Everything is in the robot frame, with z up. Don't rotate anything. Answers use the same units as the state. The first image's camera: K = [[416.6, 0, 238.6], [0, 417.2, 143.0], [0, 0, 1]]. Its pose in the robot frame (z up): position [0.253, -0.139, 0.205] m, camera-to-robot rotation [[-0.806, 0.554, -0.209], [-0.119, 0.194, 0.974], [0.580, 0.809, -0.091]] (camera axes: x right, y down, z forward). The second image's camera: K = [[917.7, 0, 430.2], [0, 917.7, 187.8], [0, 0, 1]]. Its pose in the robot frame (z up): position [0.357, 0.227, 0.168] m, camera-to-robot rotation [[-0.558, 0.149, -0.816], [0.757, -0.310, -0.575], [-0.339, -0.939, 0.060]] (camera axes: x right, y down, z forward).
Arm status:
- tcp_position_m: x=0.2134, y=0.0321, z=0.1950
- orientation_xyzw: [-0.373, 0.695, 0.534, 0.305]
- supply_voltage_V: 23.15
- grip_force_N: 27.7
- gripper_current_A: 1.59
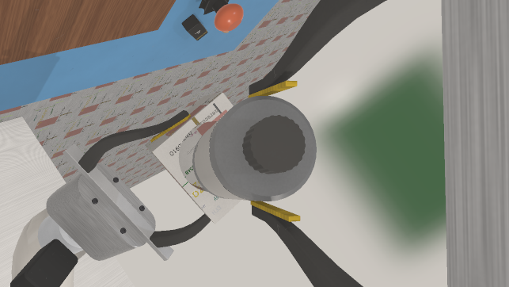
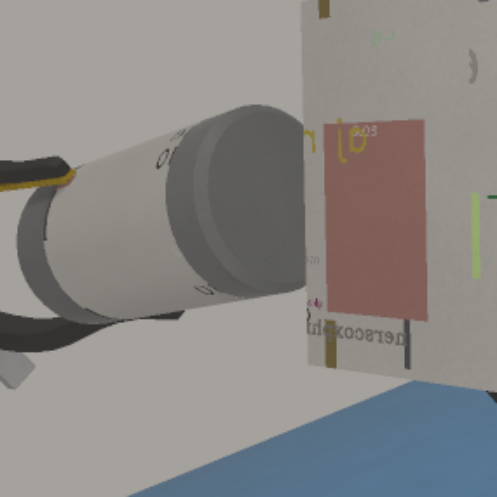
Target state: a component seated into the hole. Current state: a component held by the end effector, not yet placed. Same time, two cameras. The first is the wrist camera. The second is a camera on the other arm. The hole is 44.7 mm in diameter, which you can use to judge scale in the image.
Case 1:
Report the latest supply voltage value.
23.15 V

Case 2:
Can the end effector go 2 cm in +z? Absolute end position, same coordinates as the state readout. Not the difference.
x=0.2134, y=0.0321, z=0.2150
